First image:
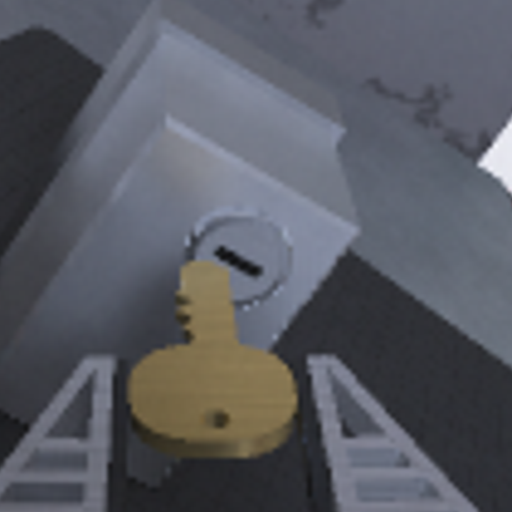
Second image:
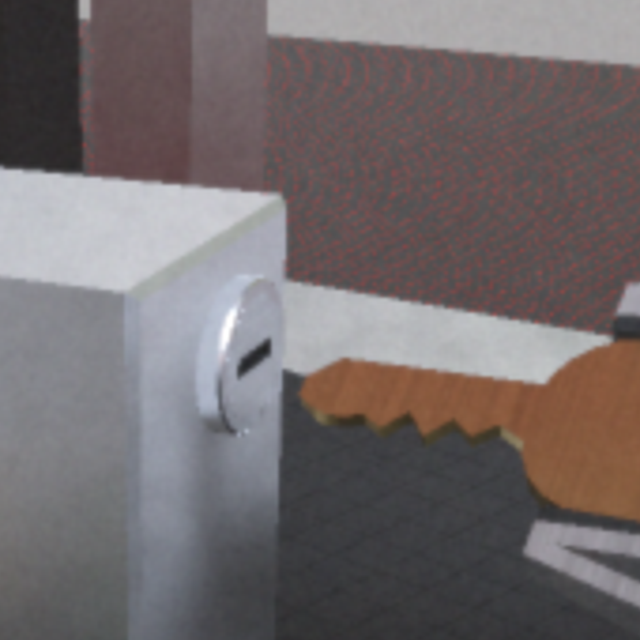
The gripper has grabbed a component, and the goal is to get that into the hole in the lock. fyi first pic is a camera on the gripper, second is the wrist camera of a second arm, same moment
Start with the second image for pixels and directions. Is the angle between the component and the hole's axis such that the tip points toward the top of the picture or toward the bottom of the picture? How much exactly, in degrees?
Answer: 0°
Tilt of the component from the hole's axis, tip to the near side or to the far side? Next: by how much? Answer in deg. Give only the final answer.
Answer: 1° to the near side
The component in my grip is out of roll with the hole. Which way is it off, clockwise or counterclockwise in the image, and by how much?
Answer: Counterclockwise, by 32°.
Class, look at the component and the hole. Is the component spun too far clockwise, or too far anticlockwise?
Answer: anticlockwise
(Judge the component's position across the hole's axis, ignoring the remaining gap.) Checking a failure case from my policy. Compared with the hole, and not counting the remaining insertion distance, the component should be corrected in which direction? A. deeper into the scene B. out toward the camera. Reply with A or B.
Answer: A
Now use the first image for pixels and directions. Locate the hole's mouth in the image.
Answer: [238, 262]
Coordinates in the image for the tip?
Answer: [199, 265]
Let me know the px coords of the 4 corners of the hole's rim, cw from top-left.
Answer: [219, 244], [264, 269], [256, 279], [211, 254]
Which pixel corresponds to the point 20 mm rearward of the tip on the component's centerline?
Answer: [206, 333]
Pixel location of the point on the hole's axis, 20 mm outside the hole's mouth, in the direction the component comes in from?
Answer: [245, 324]
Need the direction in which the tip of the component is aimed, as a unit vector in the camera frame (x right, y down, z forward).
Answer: [-0.02, -0.36, 0.93]
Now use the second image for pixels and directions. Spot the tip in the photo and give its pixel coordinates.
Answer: [304, 390]
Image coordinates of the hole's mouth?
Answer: [254, 357]
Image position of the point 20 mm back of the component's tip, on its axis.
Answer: [485, 416]
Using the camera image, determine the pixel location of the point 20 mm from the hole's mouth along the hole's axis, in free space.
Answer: [421, 381]
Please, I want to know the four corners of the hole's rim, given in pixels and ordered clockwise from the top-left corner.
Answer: [237, 360], [270, 336], [270, 355], [237, 380]
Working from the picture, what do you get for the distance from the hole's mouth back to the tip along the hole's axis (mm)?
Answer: 9.8
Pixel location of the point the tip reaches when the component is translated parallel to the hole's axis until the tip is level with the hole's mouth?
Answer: [223, 378]
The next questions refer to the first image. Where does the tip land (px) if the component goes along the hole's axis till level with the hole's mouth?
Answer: [197, 237]
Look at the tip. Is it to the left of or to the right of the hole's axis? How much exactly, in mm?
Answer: 6.4 mm left
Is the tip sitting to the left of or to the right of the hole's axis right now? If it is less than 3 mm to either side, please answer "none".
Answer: Left
